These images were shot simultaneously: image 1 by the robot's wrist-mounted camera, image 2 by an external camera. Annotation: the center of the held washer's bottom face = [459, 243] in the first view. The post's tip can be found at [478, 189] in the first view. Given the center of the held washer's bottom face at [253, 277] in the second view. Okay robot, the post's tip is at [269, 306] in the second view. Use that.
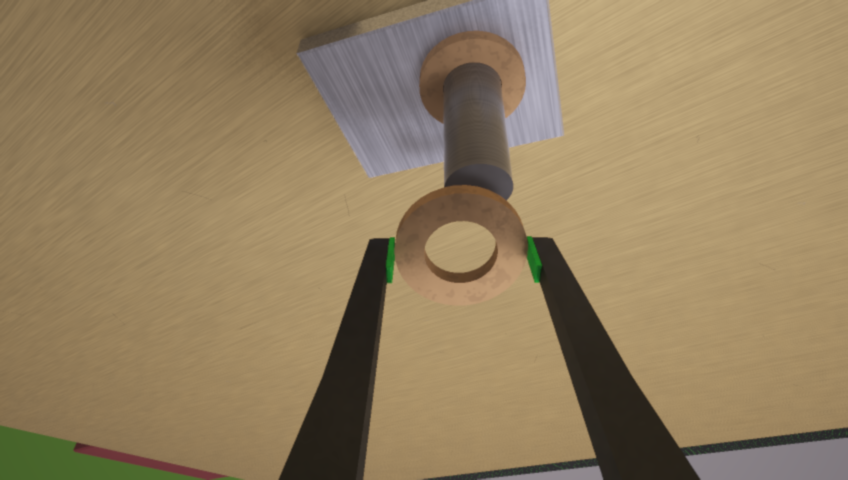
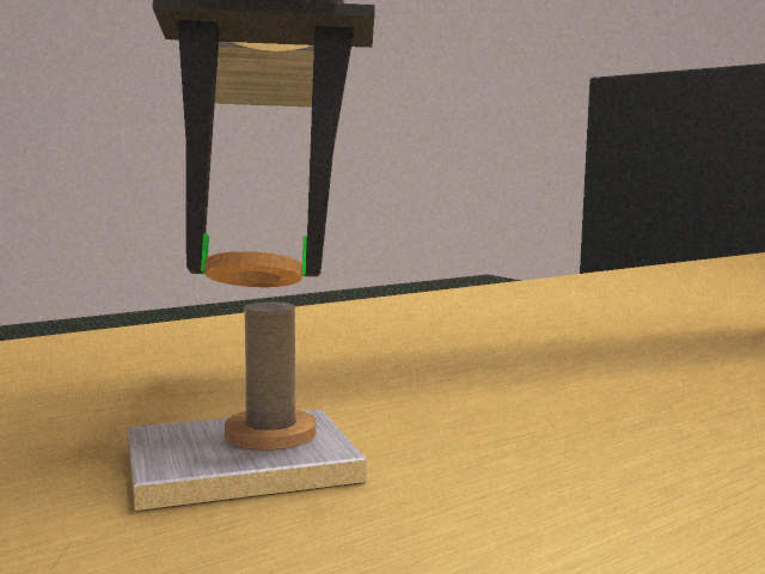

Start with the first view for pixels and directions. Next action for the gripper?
Tilt the held washer's back end 3 deg left and 22 deg away from the camera, pivoting on its leading end. Shift the held washer 6 mm right and 8 mm towards the camera. Then push it straight on.
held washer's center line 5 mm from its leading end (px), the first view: [460, 253]
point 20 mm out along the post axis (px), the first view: [482, 246]
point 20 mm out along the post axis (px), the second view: [269, 255]
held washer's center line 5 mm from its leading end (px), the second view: [254, 264]
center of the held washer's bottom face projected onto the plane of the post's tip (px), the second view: [254, 310]
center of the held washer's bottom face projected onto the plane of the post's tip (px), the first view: [458, 208]
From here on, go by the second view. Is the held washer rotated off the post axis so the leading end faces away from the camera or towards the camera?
towards
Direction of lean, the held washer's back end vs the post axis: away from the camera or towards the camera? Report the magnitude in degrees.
21 deg away
